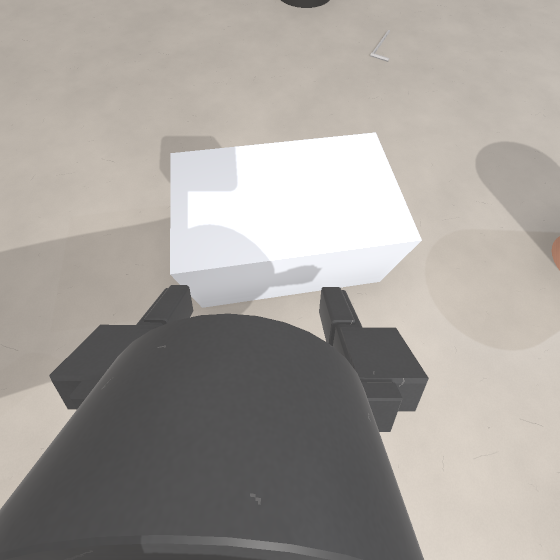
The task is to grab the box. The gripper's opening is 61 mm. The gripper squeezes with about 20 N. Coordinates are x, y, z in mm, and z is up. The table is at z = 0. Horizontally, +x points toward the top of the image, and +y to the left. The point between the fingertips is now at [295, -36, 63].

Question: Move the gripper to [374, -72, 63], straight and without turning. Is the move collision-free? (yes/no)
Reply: no

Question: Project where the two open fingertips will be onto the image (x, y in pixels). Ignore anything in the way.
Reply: [270, 171] and [371, 173]

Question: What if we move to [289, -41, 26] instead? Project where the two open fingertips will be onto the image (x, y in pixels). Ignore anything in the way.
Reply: [217, 327] and [318, 328]

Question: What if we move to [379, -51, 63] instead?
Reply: [235, 166] and [336, 167]

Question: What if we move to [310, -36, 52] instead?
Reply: [201, 278] and [315, 279]

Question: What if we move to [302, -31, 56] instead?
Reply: [188, 289] and [307, 290]
